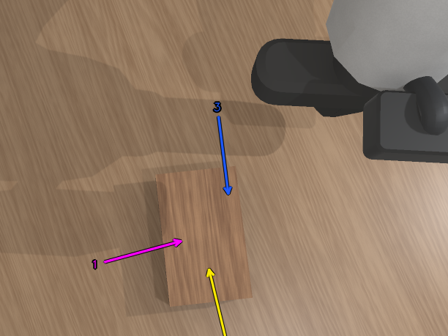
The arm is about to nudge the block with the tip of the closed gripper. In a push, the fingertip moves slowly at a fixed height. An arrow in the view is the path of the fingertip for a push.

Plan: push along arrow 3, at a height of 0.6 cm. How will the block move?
It slides, and turns clockwise by about 10° (seen from above).

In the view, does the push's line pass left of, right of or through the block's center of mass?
Right of it

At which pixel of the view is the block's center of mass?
(201, 236)

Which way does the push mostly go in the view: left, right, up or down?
down

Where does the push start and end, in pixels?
From (218, 117) to (228, 193)
